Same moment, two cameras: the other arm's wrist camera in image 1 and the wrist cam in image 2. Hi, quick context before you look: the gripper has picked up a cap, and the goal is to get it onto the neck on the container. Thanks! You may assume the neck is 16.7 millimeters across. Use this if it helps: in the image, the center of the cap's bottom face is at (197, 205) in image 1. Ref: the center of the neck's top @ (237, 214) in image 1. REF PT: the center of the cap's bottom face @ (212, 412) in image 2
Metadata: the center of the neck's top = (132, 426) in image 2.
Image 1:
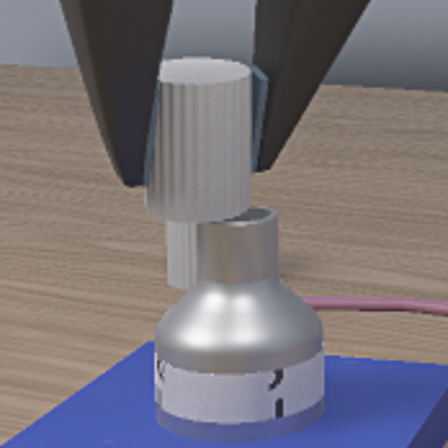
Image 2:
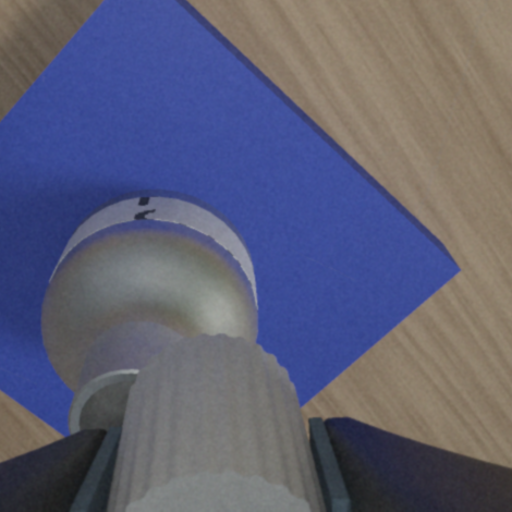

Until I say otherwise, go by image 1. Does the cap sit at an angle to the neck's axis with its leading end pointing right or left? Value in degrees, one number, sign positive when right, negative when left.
-1

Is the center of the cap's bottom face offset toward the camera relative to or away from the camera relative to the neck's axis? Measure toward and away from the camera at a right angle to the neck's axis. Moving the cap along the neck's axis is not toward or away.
toward

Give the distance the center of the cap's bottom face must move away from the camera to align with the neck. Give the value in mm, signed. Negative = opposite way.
8.5

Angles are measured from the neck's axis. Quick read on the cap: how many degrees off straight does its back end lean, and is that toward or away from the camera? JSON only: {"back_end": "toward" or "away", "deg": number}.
{"back_end": "toward", "deg": 7}

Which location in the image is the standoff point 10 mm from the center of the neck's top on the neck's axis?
(237, 166)

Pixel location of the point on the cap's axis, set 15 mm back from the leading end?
(197, 132)

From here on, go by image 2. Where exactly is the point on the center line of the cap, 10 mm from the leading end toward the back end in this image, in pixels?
(214, 460)

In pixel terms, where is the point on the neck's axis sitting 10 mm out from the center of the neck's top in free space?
(122, 480)

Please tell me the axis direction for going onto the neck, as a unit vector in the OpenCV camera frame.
[0.00, -0.35, 0.94]

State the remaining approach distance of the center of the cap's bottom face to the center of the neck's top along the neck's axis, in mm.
4.1 mm

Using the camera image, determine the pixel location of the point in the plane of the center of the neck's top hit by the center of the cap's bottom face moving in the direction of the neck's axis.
(213, 392)

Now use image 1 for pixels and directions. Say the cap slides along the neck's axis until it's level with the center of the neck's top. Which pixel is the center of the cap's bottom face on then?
(197, 225)
